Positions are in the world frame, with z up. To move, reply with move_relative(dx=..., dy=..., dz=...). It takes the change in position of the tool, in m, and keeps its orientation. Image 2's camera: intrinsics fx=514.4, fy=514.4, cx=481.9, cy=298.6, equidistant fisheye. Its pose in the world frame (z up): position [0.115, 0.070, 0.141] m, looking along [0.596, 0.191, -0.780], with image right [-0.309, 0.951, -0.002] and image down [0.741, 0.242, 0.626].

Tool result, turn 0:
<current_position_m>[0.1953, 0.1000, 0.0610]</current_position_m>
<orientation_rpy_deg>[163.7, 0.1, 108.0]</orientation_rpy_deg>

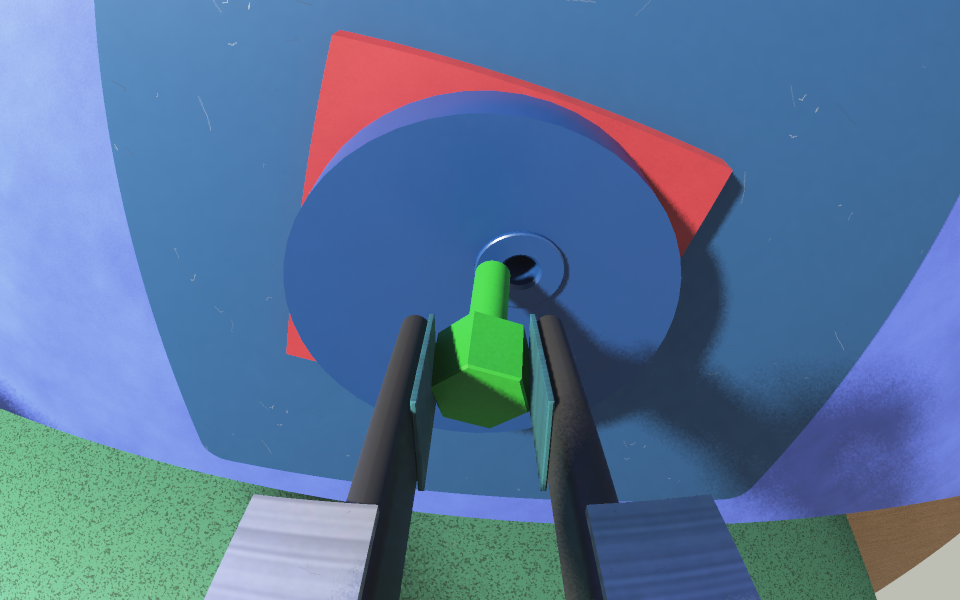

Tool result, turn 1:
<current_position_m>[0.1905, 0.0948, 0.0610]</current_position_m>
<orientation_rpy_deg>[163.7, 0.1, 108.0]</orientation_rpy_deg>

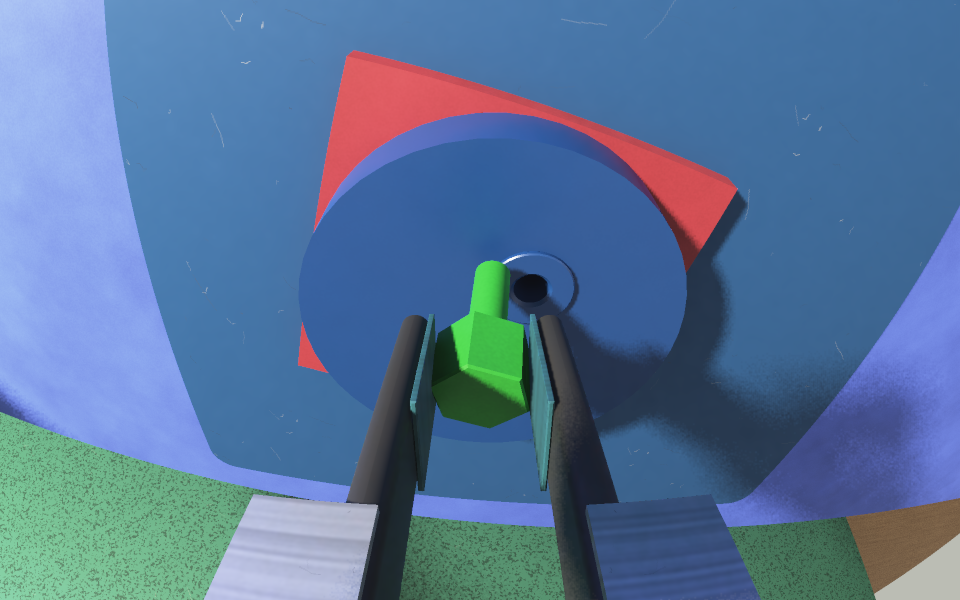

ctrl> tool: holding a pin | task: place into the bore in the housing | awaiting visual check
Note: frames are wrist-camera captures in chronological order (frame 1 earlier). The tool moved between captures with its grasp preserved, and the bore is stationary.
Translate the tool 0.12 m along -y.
move_relative(dx=0.0000, dy=-0.1200, dz=0.0000)

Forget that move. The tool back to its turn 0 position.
move_relative(dx=0.0048, dy=0.0052, dz=0.0000)
